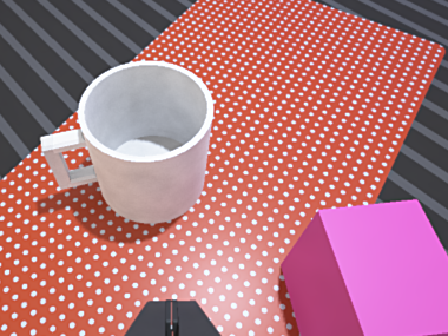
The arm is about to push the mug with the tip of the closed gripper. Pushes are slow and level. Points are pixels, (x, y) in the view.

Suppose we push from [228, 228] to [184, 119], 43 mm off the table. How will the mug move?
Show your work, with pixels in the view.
In the view, it goes mostly up.
The center of mass is at [142, 153]. Projected to the push's height, it's at [141, 145].
The push's line passes right of the center of mass.
Pushing up, right of the center of mass, turns it counterclockwise.
Answer: It slides, and turns counterclockwise by about 45° (seen from above).
